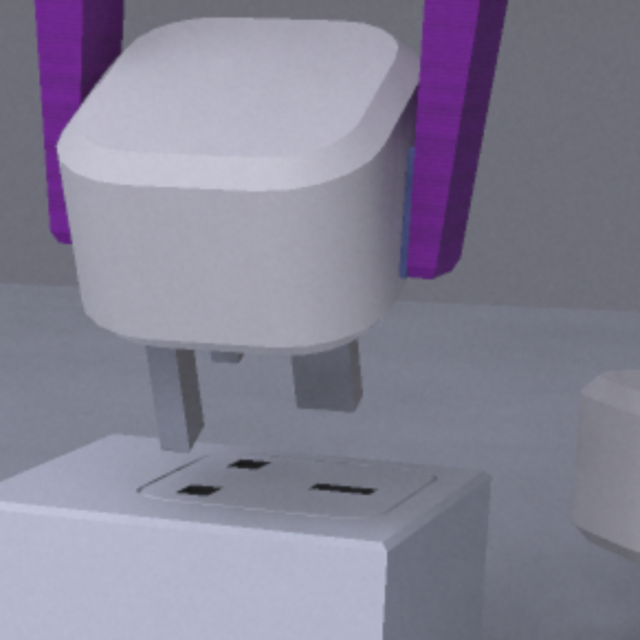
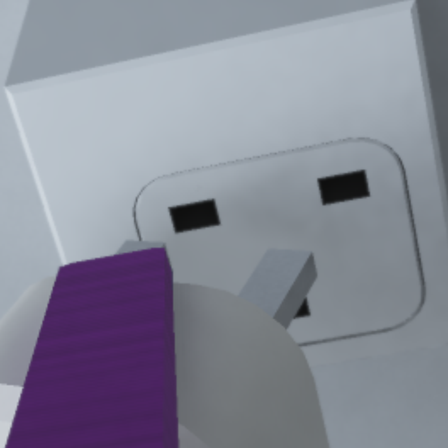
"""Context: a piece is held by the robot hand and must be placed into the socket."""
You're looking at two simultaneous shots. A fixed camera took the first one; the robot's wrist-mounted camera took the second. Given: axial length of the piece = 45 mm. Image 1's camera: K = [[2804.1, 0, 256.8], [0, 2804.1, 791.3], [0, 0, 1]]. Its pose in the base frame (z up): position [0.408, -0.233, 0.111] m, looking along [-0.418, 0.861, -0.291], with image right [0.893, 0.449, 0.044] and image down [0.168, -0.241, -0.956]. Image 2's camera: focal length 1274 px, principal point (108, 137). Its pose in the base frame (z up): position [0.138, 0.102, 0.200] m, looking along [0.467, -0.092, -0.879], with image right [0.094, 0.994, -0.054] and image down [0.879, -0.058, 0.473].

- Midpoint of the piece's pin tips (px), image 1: (276, 400)
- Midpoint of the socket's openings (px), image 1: (290, 483)
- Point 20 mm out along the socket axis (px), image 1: (297, 336)
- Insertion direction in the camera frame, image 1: [-0.04, 0.96, 0.29]
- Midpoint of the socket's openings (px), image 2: (280, 255)
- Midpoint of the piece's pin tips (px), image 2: (233, 311)
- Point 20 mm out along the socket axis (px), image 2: (290, 337)
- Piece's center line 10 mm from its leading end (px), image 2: (205, 355)
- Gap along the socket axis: 12.4 mm
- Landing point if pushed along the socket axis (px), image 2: (231, 262)
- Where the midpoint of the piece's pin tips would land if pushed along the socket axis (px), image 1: (271, 492)
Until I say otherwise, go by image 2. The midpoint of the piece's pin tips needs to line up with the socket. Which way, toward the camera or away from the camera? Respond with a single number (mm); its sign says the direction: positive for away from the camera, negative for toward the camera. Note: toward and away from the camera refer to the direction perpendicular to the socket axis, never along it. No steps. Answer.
-0.6
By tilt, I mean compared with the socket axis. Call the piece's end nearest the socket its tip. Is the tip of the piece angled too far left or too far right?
Too far right
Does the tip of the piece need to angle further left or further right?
Further left
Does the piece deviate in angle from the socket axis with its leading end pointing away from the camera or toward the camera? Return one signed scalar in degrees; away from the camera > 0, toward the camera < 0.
-2
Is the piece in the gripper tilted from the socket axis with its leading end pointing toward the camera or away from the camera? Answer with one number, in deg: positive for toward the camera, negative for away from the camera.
+2
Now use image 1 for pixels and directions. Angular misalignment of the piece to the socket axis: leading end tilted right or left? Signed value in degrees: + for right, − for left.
+8
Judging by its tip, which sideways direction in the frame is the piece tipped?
Right
